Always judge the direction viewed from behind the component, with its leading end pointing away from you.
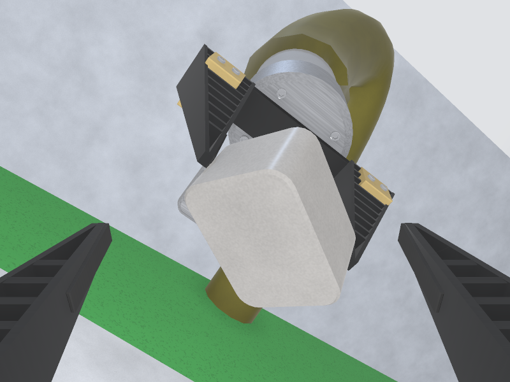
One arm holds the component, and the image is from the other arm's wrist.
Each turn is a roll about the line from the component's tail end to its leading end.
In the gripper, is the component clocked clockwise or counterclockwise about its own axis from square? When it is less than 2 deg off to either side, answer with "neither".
Counterclockwise
